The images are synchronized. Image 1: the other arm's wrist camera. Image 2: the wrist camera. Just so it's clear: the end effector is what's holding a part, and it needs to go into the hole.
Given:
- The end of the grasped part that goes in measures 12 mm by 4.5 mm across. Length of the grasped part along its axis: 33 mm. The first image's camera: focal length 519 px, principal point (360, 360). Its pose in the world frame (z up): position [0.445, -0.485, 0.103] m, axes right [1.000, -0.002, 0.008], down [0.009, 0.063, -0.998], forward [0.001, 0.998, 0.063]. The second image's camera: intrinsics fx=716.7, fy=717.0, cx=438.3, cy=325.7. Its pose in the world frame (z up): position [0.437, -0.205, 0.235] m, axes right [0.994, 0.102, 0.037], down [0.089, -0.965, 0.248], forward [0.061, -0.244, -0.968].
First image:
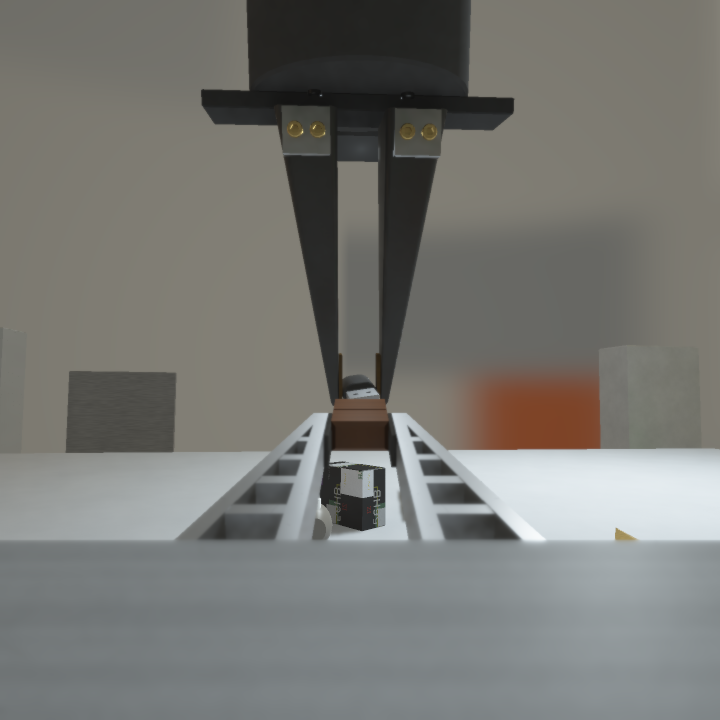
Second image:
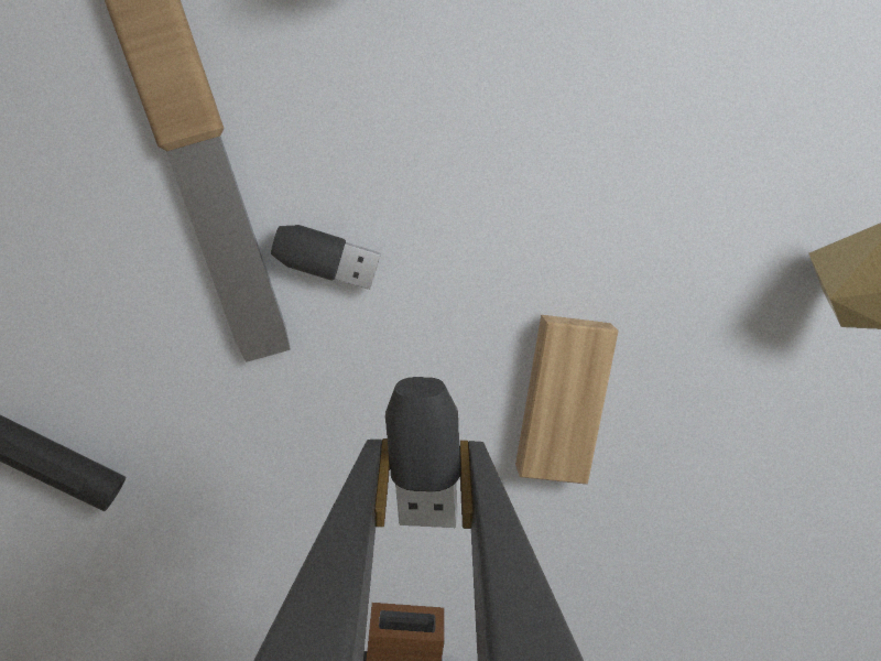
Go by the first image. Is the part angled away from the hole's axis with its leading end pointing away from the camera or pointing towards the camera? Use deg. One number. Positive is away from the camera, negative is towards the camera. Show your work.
Leading end at (365, 402)
30 mm back along its center line: (354, 385)
If it were straight, that would be at (364, 385)
The difference has a component of 0.9 px towards the camera
At about 2.18 px/mm, that's 0.9 / 2.18 = 0.4 mm
Its rear end leans asin(0.4 / 30) = 1° that way, so its leading end points away from the camera
So: 1

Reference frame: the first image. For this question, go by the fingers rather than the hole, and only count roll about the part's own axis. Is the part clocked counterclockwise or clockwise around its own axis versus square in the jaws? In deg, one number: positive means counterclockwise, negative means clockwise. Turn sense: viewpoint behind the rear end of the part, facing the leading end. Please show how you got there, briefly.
Across its leading end, its midline runs from (350, 404) to (380, 400)
Square in the fingers, that would run from (349, 402) to (380, 401)
So it's rolled about 7° clockwise
So: -7

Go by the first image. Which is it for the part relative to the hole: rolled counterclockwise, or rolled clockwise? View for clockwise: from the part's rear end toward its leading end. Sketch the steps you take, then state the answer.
Across its leading end, its midline runs from (350, 404) to (380, 400)
Matched to the hole, that would run from (349, 402) to (380, 401)
So it's rolled about 7° clockwise
So: clockwise

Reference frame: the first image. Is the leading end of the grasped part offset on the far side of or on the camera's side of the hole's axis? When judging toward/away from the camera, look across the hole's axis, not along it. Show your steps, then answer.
The first image: leading end at (365, 402), hole at (359, 412)
The second image: leading end at (428, 519), hole at (407, 621)
Let g be the gap along the axis, d the offset away from the first image's camera, and s the offset to the right in the first image
s ≈ 1.9 mm
In the first image it looks 3.8 mm out along the axis: 0.27 g - 0.96 d + 0.02 s = 3.8
In the second image it looks 20.1 mm out along the axis: 0.64 g + 0.76 d + 0.04 s = 20.1
Solving: g = 26.9 mm, d = 3.7 mm
So: far side

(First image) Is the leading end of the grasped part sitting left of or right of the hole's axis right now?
right

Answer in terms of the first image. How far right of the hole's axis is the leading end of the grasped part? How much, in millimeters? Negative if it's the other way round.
1.9

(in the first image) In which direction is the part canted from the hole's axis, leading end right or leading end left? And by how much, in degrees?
9 deg right

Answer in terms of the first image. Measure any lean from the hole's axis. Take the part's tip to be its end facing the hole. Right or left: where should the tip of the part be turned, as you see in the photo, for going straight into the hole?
left
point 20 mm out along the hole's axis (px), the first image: (359, 397)
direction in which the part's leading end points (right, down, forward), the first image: [0.15, 0.18, -0.97]
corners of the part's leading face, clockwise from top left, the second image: (402, 511), (457, 513), (455, 528), (398, 526)
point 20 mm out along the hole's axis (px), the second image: (415, 555)
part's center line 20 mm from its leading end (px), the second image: (423, 443)
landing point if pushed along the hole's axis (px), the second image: (416, 609)
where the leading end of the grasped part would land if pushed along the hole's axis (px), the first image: (365, 422)

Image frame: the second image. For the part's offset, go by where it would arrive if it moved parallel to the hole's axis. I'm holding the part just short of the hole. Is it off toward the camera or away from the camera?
It's off away from the camera.

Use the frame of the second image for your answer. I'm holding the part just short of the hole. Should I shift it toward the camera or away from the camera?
I should shift it toward the camera.
